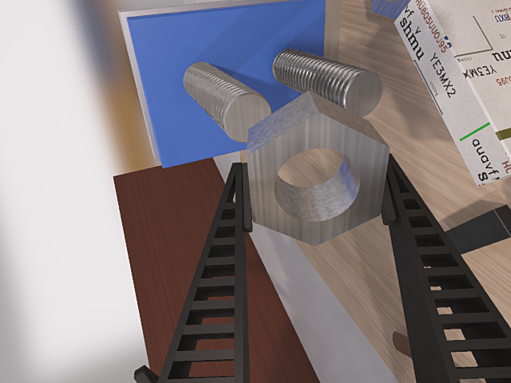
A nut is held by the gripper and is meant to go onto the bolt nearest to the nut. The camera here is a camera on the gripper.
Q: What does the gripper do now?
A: Tilt the nut's tail end 22.2° right, pivoting on its leading end. Shift the nut 3.0 mm left and 0.9 mm down in the image. Then push it straight on.
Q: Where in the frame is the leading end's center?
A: (307, 156)
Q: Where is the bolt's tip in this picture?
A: (248, 119)
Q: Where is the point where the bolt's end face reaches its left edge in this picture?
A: (225, 122)
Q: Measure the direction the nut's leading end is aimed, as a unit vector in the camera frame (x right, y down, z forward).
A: [0.00, -0.53, 0.85]
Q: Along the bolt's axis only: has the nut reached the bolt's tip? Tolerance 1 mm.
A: No
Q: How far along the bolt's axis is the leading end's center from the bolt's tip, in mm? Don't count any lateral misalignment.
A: 47.0 mm
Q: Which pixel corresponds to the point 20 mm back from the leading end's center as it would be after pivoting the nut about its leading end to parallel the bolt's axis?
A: (342, 182)
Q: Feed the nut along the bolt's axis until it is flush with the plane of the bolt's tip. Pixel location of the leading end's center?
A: (255, 116)
